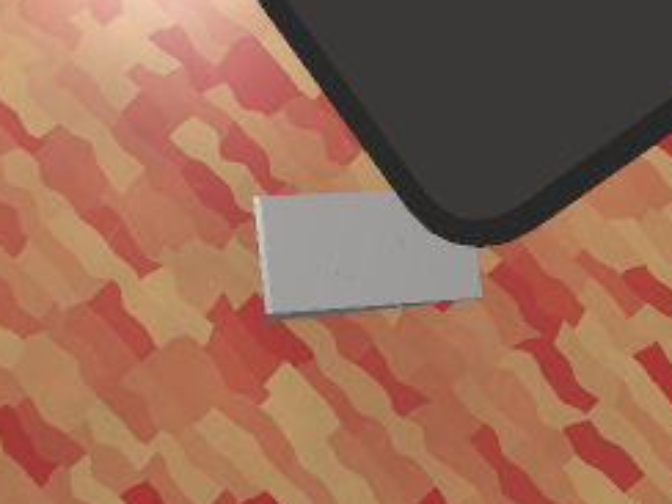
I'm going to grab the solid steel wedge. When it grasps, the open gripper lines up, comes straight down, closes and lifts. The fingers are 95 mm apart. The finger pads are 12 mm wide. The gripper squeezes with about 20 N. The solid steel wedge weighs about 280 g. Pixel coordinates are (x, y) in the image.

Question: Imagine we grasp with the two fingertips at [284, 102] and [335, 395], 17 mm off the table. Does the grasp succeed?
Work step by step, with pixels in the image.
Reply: Way in: clear.
The fingers overlap it by 5 mm from their tips.
Width at the pads: 37 mm
Once gripped, the pads press on it head-on.
Weight: about 280 g
Center of mass: [340, 254], 10 mm horizontally from the middle of where it's gripped
The pads can hold that.
Answer: Yes.
